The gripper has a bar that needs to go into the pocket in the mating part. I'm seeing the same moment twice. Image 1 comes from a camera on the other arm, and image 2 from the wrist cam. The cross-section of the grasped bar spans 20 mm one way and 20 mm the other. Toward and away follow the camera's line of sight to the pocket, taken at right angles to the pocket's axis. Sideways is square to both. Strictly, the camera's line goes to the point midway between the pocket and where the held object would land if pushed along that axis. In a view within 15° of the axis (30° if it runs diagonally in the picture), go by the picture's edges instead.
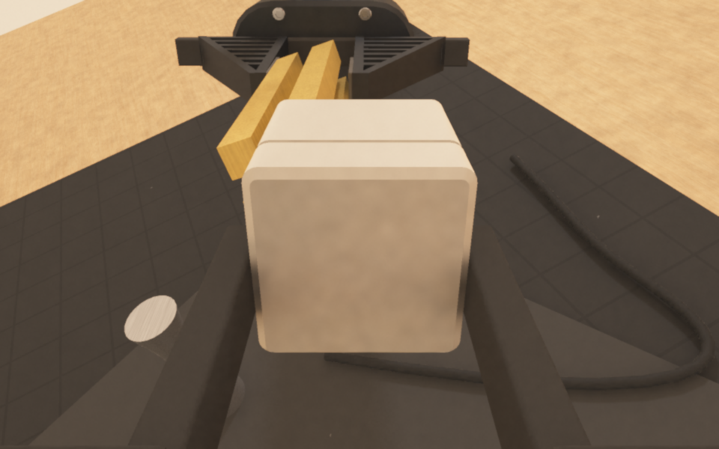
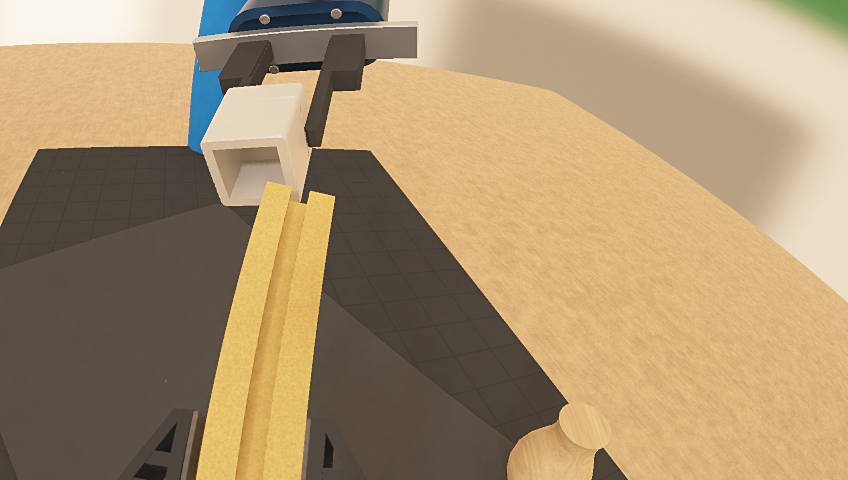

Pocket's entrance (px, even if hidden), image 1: (359, 176)
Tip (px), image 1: (282, 177)
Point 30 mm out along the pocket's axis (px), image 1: (359, 125)
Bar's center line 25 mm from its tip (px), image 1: (296, 136)
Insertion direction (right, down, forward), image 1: [0.00, 0.46, -0.89]
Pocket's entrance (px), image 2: (251, 174)
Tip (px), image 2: (296, 212)
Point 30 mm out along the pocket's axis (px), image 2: (228, 247)
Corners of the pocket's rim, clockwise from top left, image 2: (212, 150), (276, 146), (289, 197), (229, 199)
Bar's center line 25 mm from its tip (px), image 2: (281, 279)
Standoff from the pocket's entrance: 12.2 mm
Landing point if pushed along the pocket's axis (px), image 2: (301, 184)
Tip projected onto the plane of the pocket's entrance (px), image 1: (274, 203)
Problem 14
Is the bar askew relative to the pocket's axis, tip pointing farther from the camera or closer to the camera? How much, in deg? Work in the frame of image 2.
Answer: 0°
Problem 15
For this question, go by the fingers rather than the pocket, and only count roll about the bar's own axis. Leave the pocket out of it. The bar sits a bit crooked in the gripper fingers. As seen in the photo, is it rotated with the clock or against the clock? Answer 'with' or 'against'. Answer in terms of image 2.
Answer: with
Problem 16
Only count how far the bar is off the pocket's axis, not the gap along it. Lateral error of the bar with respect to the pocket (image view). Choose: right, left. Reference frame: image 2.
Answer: Right
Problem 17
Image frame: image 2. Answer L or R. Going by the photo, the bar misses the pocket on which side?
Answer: R
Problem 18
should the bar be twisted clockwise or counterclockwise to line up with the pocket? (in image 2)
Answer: counterclockwise
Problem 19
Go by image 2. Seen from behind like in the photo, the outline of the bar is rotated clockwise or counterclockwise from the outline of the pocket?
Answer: clockwise
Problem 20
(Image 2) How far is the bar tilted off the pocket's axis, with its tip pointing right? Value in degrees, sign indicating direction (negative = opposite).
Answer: 1
